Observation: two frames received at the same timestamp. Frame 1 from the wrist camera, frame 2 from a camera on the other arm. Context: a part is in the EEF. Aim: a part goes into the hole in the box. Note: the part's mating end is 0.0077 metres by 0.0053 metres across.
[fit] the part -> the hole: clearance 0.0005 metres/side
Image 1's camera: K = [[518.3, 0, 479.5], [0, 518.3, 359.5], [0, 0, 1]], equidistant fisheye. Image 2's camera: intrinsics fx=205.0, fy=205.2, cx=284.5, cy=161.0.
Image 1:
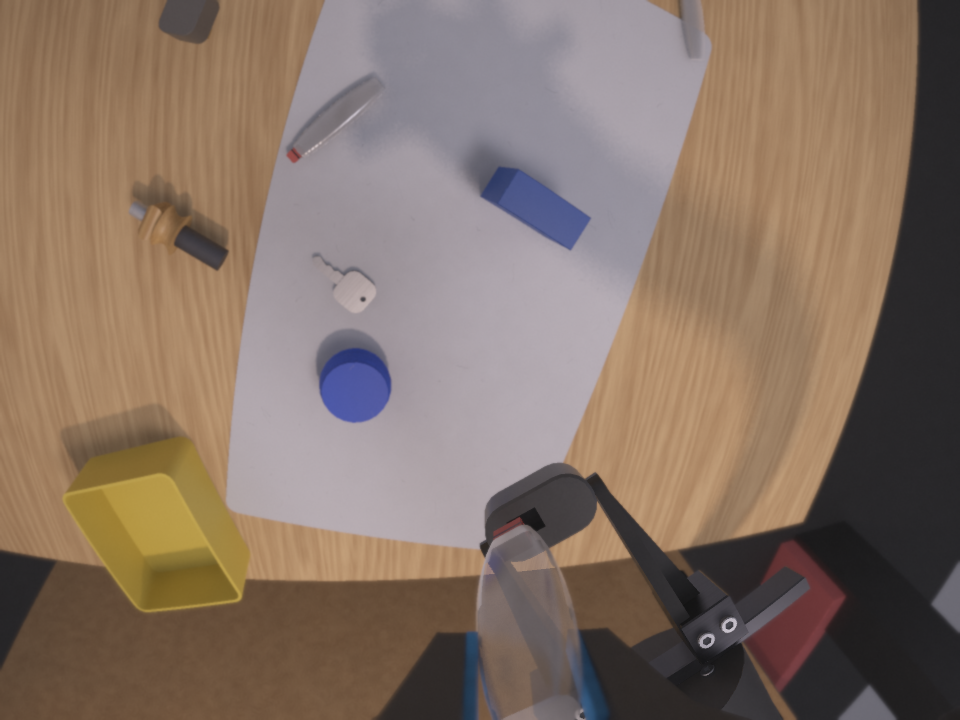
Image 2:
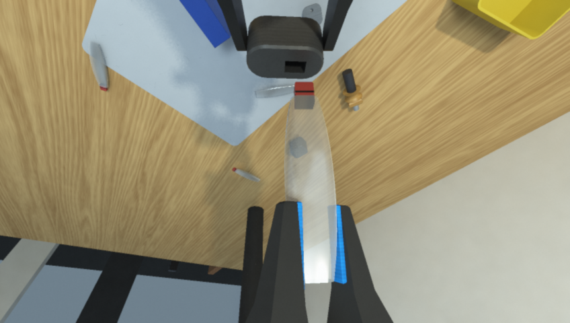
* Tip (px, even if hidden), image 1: (511, 531)
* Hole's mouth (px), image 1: (526, 524)
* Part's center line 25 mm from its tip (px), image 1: (517, 571)
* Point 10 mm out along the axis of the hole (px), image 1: (529, 536)
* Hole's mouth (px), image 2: (295, 67)
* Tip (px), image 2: (303, 85)
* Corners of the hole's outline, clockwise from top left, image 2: (285, 60), (306, 61), (304, 73), (284, 72)
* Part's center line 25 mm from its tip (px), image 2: (306, 139)
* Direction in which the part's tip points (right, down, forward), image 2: [-0.02, -0.95, 0.33]
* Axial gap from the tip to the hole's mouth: 7.2 mm
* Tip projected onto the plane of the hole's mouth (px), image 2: (302, 71)
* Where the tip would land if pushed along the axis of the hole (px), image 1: (509, 523)

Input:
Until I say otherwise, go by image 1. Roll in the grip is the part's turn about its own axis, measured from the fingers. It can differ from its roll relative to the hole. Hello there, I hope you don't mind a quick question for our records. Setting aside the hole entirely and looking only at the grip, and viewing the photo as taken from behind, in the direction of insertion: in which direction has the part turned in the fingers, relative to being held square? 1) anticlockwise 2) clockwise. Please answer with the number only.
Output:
1

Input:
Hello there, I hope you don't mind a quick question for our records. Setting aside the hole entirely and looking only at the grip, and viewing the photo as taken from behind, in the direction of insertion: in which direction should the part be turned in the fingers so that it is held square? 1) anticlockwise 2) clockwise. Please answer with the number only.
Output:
2

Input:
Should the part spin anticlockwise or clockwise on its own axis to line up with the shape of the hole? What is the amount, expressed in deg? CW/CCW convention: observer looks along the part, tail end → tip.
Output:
1° clockwise

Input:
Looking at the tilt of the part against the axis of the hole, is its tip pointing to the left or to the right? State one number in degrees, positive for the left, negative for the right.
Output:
-1

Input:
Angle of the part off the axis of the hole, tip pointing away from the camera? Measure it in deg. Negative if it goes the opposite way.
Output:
-1

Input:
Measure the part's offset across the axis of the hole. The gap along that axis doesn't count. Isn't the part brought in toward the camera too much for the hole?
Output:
Yes

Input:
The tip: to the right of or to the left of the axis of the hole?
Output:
Left

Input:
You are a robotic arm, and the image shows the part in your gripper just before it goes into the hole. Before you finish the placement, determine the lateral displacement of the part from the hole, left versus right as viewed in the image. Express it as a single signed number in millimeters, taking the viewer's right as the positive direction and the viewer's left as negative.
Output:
-4.1 mm

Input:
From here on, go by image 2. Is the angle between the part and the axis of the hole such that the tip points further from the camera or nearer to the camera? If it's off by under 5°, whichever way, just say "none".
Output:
none

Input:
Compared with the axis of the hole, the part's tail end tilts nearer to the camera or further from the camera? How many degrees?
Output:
1° nearer
